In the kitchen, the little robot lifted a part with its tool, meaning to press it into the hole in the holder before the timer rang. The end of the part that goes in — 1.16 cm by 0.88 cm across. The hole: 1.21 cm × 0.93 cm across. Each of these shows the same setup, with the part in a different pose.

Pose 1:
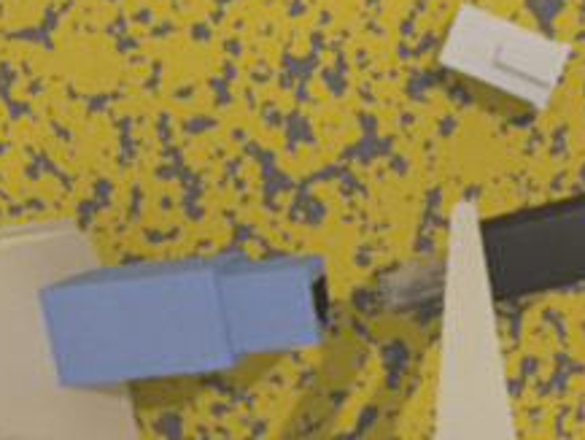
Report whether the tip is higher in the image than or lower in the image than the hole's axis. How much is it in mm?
0.4 mm higher
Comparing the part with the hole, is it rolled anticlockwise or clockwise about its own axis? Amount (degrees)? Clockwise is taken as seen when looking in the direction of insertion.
2° anticlockwise
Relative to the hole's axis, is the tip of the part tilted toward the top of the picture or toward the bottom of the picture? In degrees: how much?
8° down
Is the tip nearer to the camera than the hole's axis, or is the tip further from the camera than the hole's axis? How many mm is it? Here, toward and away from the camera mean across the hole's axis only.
5.5 mm further
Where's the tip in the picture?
(385, 286)

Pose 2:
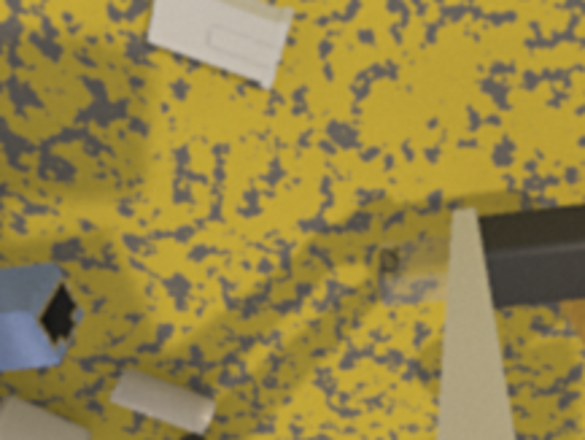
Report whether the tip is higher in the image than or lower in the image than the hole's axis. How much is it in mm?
0.0 mm
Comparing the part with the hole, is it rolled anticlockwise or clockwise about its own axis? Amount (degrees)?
0°
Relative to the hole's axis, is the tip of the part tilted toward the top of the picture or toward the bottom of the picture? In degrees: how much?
0°
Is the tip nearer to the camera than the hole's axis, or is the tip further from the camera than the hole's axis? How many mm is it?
0.0 mm
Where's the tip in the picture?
(381, 274)
